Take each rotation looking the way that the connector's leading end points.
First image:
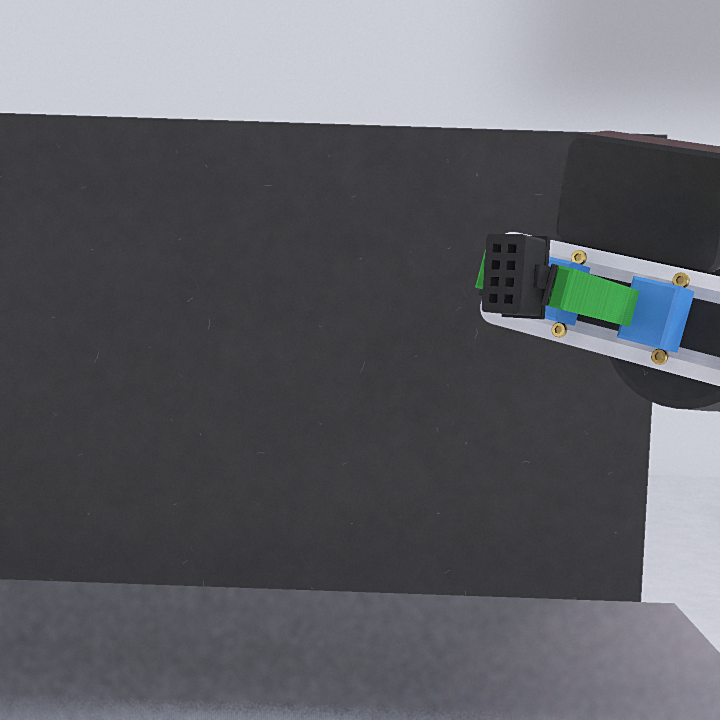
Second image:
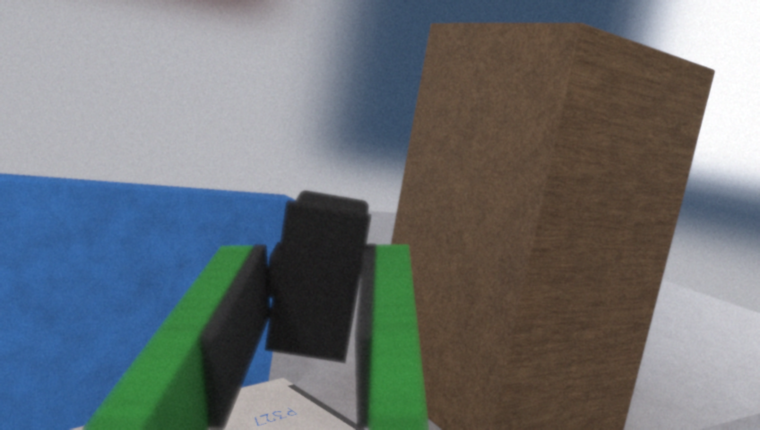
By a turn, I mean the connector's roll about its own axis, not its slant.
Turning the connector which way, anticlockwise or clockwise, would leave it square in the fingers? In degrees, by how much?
Anticlockwise, 11°

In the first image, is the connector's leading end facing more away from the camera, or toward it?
Toward
